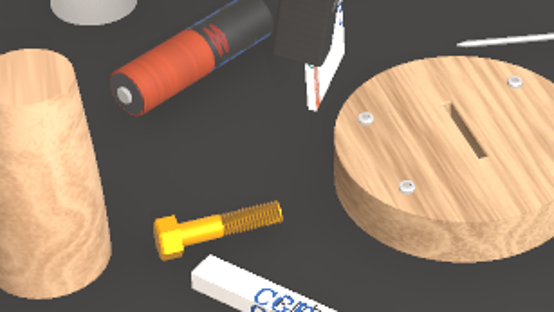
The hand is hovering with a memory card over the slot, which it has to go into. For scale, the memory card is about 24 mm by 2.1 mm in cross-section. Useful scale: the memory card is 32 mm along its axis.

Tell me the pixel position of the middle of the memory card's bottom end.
(327, 80)

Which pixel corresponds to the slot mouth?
(464, 129)

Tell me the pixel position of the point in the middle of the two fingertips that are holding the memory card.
(322, 11)

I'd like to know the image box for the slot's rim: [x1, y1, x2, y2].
[442, 101, 487, 157]

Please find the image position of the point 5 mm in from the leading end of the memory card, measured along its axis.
(326, 65)

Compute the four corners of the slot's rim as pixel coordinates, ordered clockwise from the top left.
(442, 103), (450, 101), (487, 155), (479, 157)

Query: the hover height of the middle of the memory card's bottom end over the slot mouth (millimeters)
26

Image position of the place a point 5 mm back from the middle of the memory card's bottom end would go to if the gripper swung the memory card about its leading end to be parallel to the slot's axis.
(327, 65)

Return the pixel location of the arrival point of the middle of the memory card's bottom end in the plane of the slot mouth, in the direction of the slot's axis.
(327, 158)

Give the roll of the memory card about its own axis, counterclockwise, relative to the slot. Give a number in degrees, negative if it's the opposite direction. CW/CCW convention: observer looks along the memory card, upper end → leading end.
-36.8

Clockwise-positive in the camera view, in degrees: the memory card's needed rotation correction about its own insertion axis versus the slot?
-36.8°

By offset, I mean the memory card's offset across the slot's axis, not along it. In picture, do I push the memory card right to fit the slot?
Yes

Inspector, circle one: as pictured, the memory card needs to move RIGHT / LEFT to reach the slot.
Right

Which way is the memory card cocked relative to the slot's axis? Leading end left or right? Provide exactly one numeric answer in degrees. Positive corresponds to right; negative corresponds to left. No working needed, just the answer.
2.8

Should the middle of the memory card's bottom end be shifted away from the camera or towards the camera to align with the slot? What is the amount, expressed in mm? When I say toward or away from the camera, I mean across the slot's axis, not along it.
13 mm away

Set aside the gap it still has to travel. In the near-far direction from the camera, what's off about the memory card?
It's too near the camera.
